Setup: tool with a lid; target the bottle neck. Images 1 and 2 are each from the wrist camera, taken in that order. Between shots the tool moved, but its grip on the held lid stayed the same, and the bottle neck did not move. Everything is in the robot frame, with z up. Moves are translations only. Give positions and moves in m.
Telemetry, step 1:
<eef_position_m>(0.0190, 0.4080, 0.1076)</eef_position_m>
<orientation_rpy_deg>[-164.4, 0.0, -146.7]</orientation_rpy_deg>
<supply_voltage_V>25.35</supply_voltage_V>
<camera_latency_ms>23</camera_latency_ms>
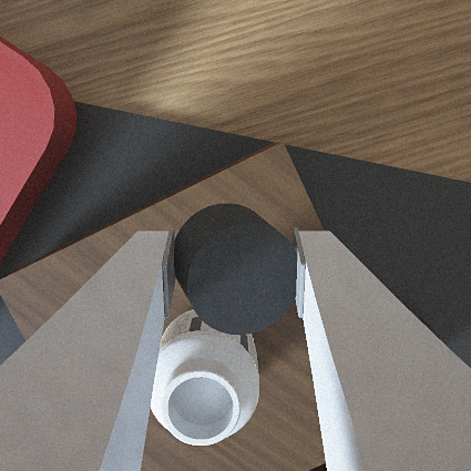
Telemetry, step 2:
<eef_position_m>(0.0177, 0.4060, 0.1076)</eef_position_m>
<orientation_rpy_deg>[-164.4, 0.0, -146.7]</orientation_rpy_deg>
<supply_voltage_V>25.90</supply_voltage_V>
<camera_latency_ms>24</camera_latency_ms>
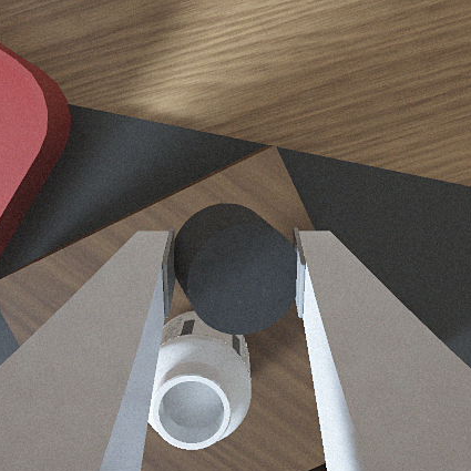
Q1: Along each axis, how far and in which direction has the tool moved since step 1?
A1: (-0.0013, -0.0020, 0.0000)
